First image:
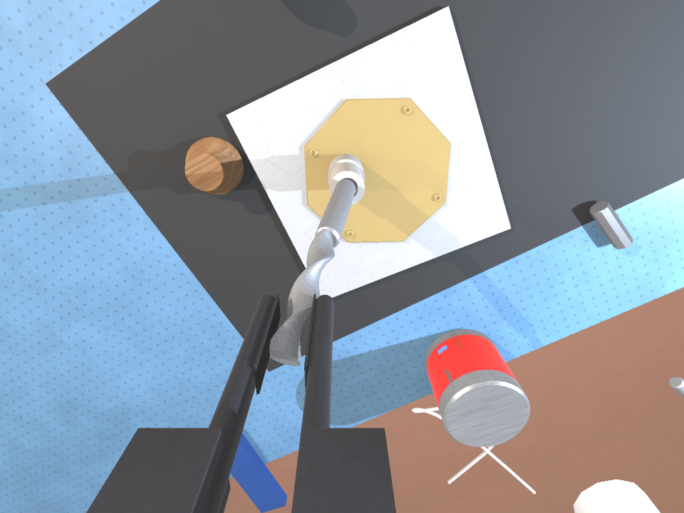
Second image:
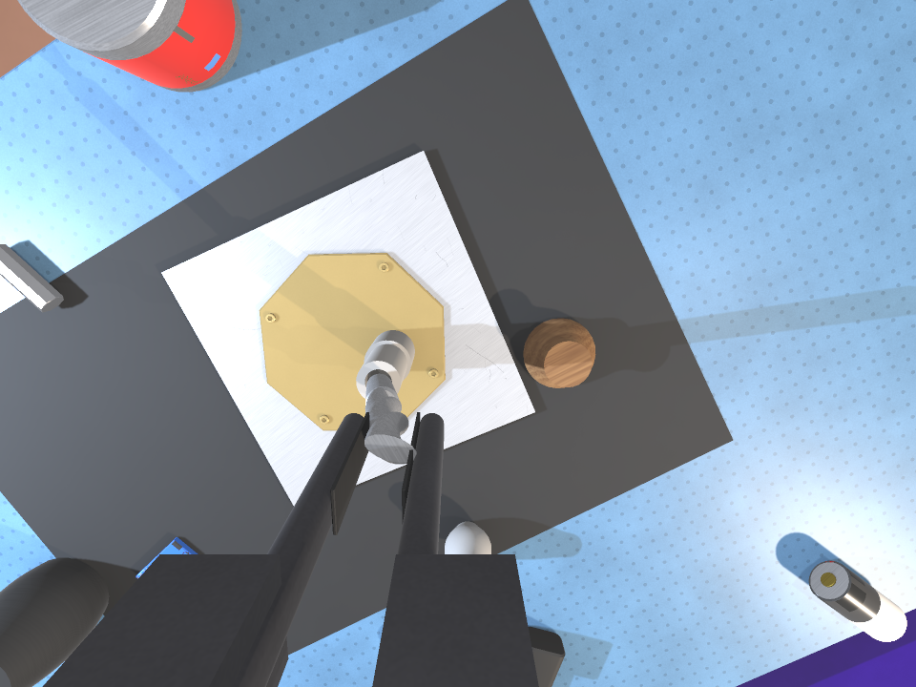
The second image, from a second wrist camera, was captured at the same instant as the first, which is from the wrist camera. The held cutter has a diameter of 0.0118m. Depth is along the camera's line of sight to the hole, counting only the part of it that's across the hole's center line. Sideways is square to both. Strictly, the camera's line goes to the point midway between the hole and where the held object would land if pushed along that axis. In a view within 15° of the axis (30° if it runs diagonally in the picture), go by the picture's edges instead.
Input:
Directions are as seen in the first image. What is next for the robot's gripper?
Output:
Swing the held cutter's rear end 10 deg right and 12 deg toward the top of the picture, pivoting on its leading end. Shift the held cutter 1 mm right and 1 mm toward the bottom of the picture. Then guide it straight in.
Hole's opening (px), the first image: (347, 188)
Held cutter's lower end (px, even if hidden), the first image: (345, 187)
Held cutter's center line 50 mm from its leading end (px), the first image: (329, 232)
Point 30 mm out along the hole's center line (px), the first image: (348, 201)
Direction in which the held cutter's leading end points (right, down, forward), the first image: [0.17, -0.56, 0.81]
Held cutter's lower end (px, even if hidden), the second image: (379, 386)
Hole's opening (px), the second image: (378, 382)
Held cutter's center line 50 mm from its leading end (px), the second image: (382, 401)
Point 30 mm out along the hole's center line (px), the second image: (367, 405)
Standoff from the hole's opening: 2 mm
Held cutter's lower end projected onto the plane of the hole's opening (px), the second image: (380, 384)
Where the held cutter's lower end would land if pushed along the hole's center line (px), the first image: (345, 186)
